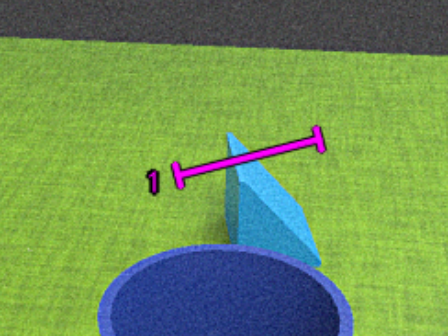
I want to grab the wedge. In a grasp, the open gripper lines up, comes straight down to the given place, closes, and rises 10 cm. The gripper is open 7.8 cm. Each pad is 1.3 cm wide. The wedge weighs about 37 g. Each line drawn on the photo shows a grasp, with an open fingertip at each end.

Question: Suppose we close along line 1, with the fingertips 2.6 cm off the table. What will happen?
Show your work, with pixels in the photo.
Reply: Open fingertips: (178, 175) and (318, 139)
Way in: clear.
The fingers overlap it by 1.7 cm from their tips.
They meet a corner or a slope.
That's too steep for friction to hold.
Answer: It slips out as the fingers close.
